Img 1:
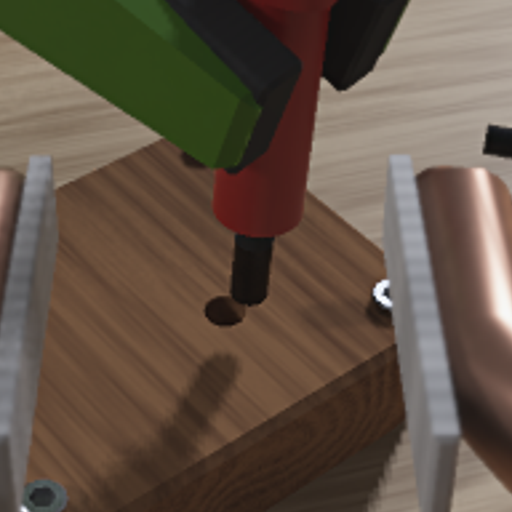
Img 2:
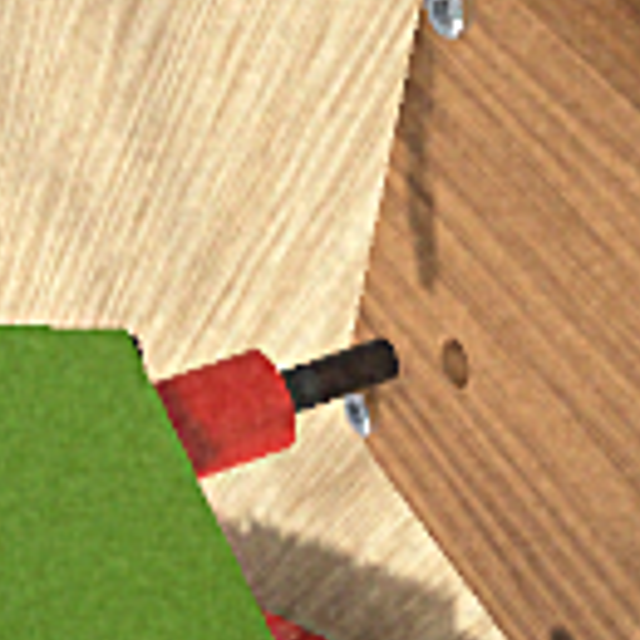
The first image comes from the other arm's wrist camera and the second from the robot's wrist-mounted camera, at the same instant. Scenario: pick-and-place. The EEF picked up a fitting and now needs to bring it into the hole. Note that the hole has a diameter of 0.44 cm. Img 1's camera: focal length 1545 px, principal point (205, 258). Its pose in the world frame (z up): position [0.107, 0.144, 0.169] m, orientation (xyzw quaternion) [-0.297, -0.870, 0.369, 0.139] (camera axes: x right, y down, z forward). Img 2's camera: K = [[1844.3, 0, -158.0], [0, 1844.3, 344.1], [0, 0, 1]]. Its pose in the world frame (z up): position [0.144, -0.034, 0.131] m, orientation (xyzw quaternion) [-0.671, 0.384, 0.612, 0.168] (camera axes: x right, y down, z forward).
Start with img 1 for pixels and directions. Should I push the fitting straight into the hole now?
No. Swing the fitting's tail end 2° to the left and 3° nearer to the camera, pivoting on its tip. Move the fitting 2 mm to the left and 2 mm further from the camera. Then push it straight in.
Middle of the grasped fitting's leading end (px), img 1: (248, 293)
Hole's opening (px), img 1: (225, 311)
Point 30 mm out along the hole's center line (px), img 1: (235, 82)
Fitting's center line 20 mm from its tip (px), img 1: (265, 135)
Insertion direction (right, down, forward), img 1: [-0.02, 0.72, 0.69]
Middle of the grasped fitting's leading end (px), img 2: (388, 357)
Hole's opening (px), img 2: (453, 361)
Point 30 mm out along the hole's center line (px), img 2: (125, 453)
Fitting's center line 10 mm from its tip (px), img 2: (282, 394)
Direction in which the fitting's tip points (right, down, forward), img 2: [0.94, -0.31, 0.16]
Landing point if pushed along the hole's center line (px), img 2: (434, 345)
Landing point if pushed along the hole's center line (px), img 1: (246, 324)
